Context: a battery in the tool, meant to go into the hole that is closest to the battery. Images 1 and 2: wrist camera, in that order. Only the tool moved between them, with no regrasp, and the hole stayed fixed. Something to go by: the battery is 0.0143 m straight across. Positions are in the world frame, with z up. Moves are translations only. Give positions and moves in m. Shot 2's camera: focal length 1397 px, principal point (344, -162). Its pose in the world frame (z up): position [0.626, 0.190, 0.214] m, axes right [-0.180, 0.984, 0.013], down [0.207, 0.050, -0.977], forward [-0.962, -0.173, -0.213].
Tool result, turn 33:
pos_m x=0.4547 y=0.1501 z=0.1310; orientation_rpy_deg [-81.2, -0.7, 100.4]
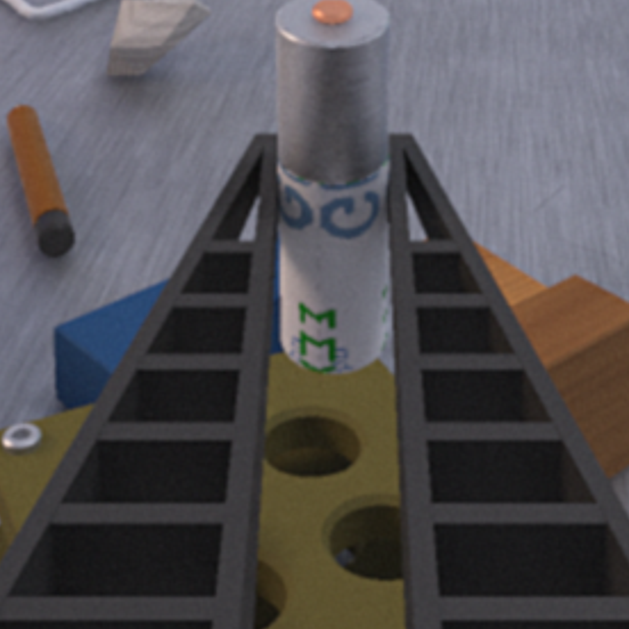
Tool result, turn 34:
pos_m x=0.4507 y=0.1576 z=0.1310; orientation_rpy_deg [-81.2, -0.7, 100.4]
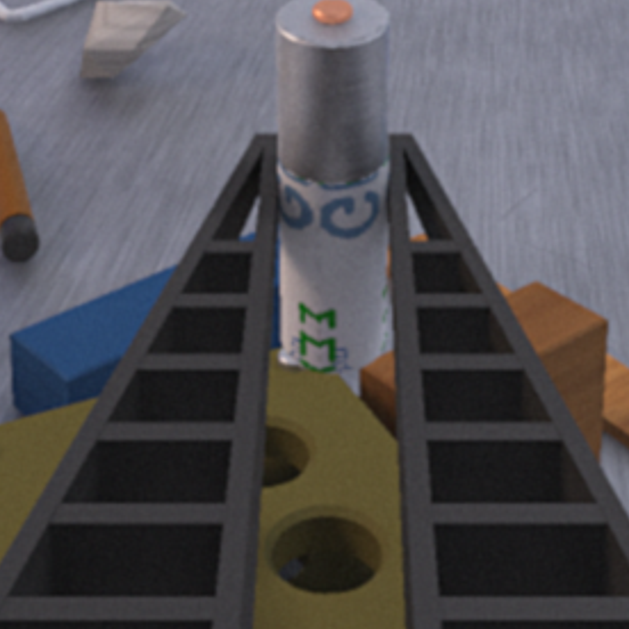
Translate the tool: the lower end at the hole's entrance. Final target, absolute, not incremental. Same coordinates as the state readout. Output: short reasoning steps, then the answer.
Now at x=0.4507 y=0.1576 z=0.1310
Move by x=0.0009 y=-0.0004 z=-0.0324
x: 0.4507 + 0.0009 = 0.4516
y: 0.1576 - 0.0004 = 0.1572
z: 0.1310 - 0.0324 = 0.0986
So: x=0.4516 y=0.1572 z=0.0986
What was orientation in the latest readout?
[-81.2, -0.7, 100.4]
